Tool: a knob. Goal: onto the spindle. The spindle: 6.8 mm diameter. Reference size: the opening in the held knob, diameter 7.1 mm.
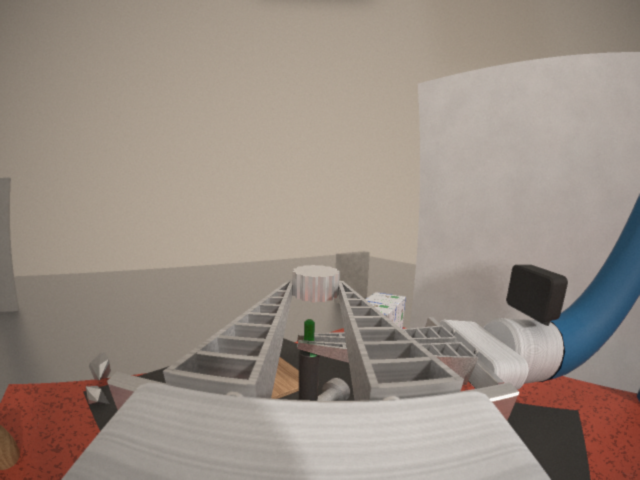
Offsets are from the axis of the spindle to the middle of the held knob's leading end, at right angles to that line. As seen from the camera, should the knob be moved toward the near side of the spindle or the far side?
far
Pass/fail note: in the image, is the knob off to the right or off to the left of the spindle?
Off to the right
